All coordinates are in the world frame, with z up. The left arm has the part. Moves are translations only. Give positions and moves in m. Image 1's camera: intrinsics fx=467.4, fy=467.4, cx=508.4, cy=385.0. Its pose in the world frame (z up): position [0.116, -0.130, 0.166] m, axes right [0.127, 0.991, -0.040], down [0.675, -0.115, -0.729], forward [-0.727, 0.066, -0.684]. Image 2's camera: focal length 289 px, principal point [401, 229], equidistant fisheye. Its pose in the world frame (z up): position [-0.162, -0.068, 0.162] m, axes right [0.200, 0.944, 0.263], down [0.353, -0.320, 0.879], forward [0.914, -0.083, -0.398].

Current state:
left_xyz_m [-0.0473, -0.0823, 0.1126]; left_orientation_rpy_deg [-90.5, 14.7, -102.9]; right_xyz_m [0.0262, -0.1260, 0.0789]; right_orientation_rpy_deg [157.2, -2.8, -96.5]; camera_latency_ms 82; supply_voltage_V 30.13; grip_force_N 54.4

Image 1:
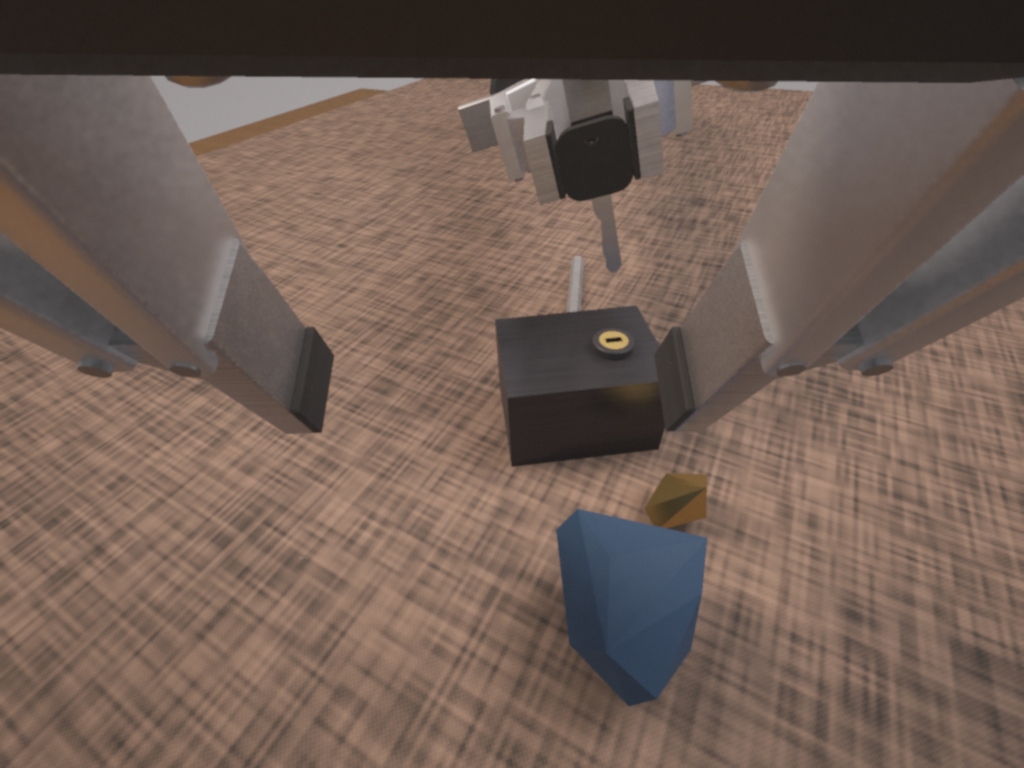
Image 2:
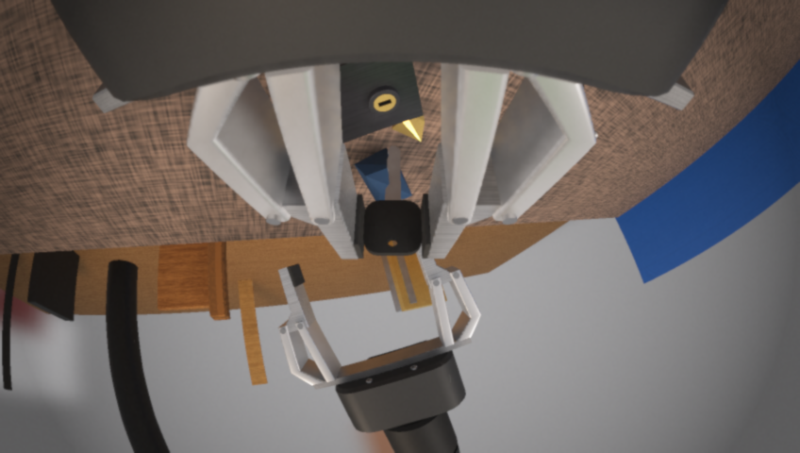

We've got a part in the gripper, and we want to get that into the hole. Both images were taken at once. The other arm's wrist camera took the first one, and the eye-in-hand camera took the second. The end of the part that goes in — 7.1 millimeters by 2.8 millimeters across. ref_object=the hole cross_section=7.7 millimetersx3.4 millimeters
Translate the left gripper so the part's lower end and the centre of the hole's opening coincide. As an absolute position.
[-0.0463, -0.0785, 0.0775]

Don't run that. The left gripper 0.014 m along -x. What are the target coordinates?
[-0.0613, -0.0823, 0.1126]
